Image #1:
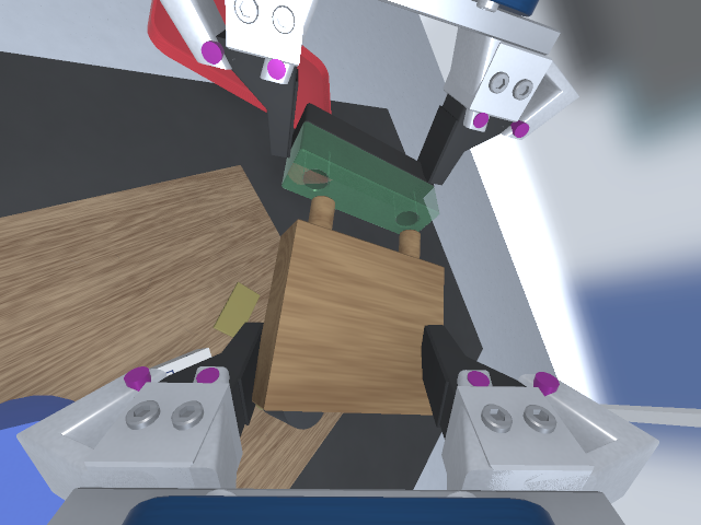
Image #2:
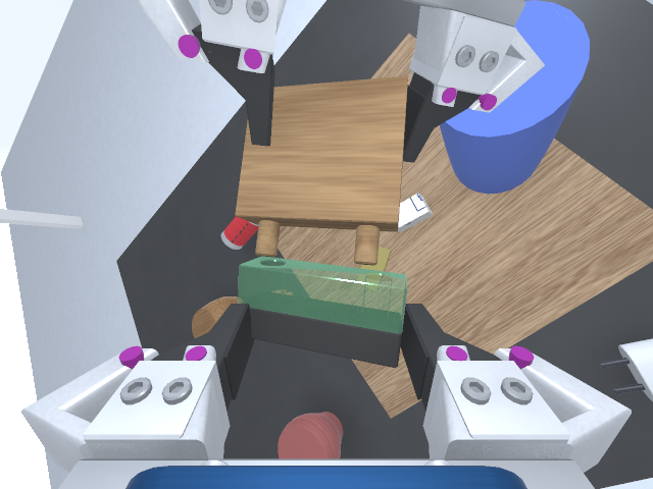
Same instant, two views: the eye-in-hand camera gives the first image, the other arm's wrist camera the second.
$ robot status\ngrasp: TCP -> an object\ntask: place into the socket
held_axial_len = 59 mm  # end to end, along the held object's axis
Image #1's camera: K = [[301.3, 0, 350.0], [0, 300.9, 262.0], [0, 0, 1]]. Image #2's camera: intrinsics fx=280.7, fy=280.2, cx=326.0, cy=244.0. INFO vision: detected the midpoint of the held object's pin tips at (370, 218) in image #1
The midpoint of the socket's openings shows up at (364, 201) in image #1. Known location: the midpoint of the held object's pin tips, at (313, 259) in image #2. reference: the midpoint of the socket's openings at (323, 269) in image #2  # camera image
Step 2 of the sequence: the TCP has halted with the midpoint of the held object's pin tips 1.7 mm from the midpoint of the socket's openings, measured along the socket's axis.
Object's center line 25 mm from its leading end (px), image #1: (363, 289)
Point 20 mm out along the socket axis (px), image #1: (365, 251)
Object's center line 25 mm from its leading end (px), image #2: (320, 188)
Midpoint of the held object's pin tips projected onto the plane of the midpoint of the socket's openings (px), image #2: (312, 264)
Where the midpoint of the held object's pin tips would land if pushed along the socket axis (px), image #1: (370, 214)

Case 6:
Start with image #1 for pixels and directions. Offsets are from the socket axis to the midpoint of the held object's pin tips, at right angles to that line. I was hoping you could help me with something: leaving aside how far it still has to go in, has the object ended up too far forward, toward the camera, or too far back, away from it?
back

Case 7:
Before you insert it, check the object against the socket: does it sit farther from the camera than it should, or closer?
Farther

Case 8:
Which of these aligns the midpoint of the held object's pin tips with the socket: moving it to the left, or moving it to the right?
Left

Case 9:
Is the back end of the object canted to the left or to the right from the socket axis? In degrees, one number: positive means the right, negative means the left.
-6

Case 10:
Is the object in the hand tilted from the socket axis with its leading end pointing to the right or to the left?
Right

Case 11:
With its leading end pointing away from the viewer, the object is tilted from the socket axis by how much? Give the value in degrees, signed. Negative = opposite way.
-14

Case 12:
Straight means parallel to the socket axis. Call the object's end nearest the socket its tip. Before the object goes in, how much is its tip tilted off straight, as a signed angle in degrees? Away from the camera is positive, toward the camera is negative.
-14°

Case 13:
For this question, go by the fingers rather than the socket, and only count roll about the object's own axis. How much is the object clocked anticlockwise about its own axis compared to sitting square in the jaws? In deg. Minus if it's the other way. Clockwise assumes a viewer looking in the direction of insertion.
-29

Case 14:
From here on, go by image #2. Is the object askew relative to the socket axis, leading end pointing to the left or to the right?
Left

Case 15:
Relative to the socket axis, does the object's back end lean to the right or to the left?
Right
